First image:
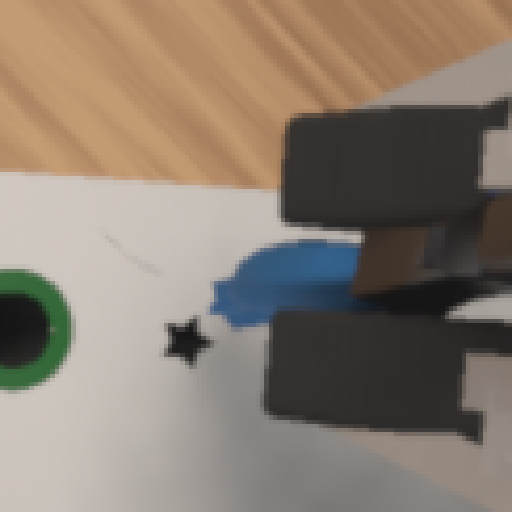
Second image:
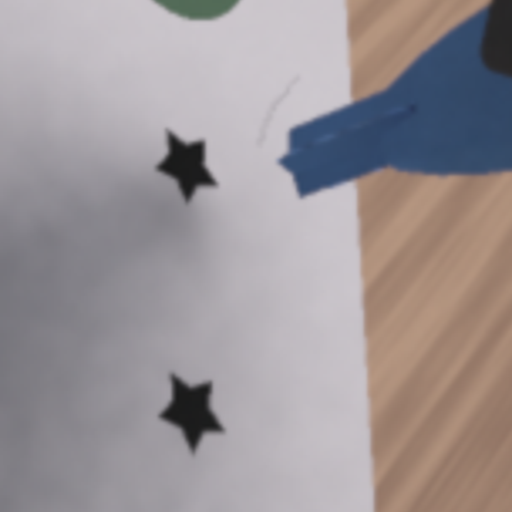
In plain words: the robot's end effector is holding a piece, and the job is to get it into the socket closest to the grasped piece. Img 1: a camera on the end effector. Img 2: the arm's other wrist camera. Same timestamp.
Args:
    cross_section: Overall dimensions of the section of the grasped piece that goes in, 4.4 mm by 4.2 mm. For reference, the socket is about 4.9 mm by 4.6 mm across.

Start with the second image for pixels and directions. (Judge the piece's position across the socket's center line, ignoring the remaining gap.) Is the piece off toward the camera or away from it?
away
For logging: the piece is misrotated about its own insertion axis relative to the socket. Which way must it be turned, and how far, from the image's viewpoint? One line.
counterclockwise 9 degrees
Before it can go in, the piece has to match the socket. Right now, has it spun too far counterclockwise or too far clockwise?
clockwise
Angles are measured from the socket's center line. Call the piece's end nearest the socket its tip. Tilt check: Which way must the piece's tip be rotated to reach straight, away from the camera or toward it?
The tip must be rotated 4° away from the camera.
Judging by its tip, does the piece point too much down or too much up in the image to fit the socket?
up
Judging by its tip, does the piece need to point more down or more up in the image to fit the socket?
down
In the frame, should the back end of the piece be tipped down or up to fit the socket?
up
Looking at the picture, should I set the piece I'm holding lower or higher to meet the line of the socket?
higher
